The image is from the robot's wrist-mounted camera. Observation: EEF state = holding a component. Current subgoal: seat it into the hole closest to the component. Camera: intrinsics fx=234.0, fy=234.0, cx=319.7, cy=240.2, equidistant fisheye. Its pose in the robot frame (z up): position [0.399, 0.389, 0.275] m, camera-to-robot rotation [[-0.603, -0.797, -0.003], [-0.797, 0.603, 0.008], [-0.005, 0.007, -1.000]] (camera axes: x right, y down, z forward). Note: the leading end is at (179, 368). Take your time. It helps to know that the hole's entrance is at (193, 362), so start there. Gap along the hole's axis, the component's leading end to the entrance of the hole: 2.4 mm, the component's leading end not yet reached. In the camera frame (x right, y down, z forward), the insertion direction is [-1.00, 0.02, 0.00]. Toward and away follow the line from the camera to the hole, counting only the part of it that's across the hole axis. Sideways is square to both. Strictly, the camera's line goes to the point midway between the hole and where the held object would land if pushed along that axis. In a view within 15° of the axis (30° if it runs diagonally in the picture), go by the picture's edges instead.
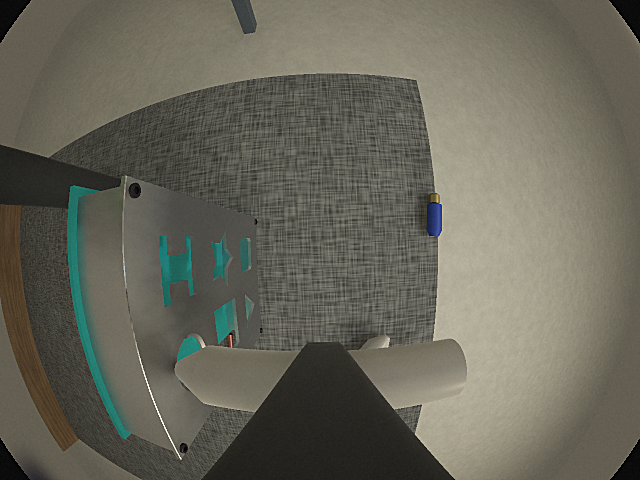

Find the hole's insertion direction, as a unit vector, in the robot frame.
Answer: [0.59, 0.81, 0.00]
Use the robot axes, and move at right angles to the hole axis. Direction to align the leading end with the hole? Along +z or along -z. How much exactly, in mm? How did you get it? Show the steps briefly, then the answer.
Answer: Move toward the bottom of the picture ≈ -5.2 mm, along [-0.67, 0.49, 0.56]
Move to the far side ≈ 18.6 mm, along [-0.45, 0.33, -0.83]
z: -5.2 × 0.56 + 18.6 × -0.83 = -18.4 mm
Final answer: 18.4 mm -z
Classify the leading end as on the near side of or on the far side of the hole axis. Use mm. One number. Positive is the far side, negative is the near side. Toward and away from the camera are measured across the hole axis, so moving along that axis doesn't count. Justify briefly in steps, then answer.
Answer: Leading end at (179, 368), hole at (193, 362)
Gap along the axis ≈ 2.4 mm
Pushed straight in, it lands at (175, 368)
Its miss has a component of 17.4 px to the near side
Scale that way ≈ 0.93 px/mm
Offset = 17.4 / 0.93 = 18.7 mm
Final answer: -18.7
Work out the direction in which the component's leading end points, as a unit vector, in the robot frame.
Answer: [0.59, 0.81, 0.00]
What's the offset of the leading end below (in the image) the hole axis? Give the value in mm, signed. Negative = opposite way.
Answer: 5.2
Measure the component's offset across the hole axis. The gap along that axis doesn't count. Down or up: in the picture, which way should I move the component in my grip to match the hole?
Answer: up
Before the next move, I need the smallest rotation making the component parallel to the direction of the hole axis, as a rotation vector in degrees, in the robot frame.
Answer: [0, 0, 0]
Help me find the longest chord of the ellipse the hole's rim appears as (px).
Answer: 52
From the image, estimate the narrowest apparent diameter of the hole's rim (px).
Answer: 27
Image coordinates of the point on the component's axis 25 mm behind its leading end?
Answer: (221, 376)
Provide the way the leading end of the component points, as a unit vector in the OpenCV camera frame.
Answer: [-1.00, 0.02, 0.00]
